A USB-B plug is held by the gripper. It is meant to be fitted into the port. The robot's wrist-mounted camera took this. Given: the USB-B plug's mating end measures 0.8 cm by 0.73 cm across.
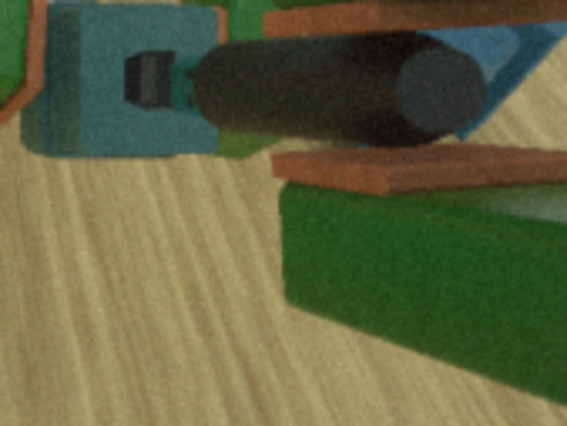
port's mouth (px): [150, 80]
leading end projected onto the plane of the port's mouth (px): [157, 85]
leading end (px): [197, 85]
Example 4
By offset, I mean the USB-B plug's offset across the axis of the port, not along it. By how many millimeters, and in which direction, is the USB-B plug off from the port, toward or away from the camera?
1.1 mm away from the camera
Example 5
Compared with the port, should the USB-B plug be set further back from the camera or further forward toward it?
Further forward
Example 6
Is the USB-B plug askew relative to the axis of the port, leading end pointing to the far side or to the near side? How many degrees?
0°
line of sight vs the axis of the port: 23°
